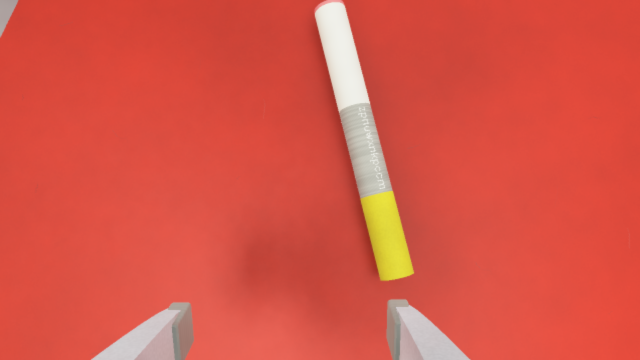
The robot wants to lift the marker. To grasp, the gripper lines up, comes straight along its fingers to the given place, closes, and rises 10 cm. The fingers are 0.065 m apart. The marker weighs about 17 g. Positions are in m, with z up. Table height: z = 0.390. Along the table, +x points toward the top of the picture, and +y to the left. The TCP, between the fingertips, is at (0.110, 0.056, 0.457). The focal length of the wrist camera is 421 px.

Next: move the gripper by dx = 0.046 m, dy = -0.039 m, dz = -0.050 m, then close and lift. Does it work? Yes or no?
No
